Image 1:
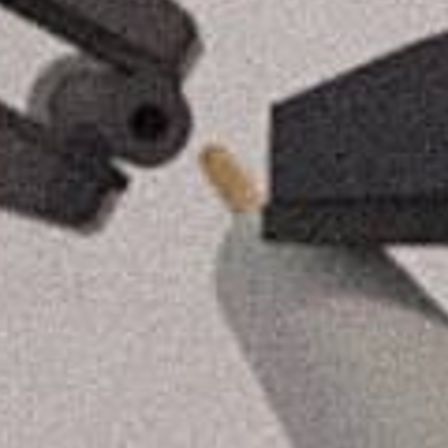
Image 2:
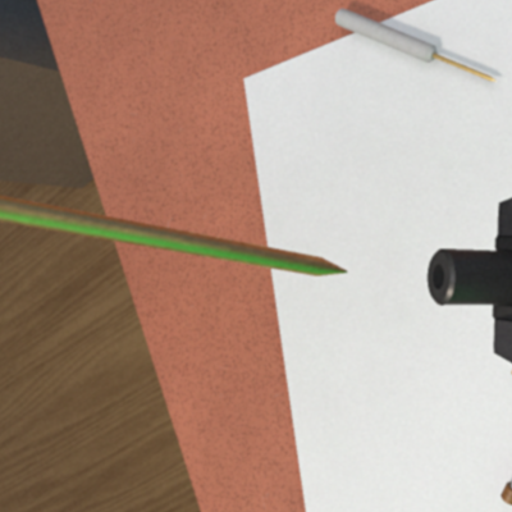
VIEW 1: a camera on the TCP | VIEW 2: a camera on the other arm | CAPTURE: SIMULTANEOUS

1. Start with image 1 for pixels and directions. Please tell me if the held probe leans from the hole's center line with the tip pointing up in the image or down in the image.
Up
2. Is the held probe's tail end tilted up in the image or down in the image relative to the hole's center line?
Down
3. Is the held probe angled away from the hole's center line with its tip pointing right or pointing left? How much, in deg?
Right, 6°
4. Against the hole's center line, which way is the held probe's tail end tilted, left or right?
Left
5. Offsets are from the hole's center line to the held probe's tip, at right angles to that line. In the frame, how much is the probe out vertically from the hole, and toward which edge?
1.5 mm, toward the bottom edge
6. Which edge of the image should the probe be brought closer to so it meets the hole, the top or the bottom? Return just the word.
top
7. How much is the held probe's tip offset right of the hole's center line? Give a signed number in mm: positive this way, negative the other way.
1.9
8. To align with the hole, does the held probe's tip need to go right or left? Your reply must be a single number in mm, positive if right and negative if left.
-1.9
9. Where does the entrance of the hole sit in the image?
(149, 123)
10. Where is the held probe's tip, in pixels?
(208, 151)
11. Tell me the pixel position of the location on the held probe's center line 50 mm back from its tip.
(343, 341)
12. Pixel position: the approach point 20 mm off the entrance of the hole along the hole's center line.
(214, 137)
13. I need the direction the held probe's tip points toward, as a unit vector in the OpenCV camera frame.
[-0.11, -0.20, 0.97]
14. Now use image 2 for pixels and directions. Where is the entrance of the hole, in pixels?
(438, 276)
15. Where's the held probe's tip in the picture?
(347, 271)
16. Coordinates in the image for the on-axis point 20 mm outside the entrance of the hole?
(265, 274)
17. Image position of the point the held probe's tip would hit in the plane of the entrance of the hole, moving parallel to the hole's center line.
(429, 273)
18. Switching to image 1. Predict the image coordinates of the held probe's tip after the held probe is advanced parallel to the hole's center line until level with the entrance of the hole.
(174, 142)
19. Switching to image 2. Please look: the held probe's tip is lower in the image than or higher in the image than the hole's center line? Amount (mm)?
Higher, 0.4 mm
